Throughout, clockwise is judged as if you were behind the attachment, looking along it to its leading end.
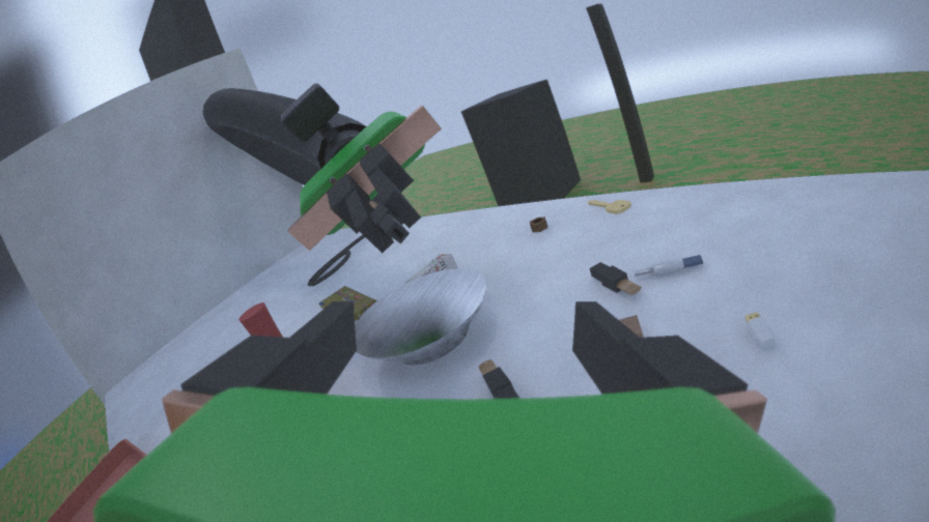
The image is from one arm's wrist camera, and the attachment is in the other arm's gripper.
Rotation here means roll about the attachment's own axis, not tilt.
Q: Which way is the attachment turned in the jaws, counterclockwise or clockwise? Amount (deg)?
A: Clockwise, 6.8°
